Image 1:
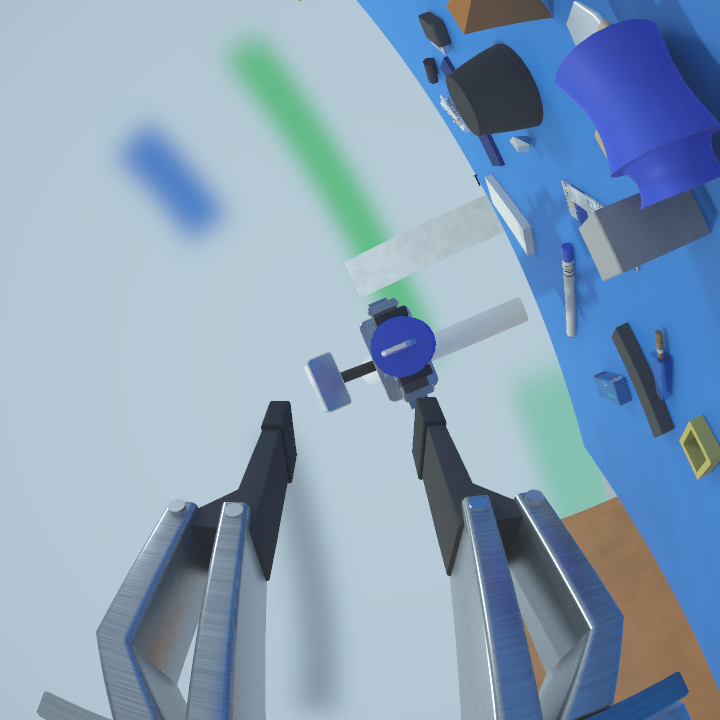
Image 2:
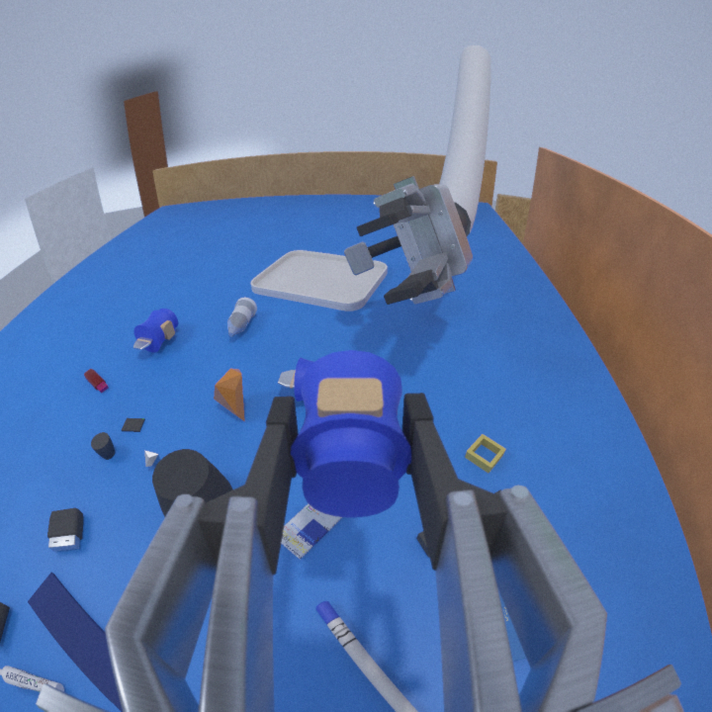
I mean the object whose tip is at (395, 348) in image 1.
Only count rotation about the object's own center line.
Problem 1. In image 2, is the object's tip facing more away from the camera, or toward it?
away
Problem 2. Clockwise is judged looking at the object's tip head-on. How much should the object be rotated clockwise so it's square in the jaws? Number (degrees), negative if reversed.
0
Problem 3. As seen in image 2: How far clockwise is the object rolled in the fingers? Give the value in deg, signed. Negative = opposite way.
0
